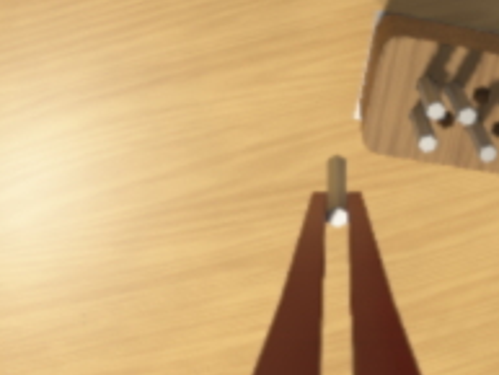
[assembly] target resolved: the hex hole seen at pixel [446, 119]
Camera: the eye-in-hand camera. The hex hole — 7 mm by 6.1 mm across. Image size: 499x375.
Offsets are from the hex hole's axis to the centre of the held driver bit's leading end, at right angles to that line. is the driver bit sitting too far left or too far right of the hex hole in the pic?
too far left
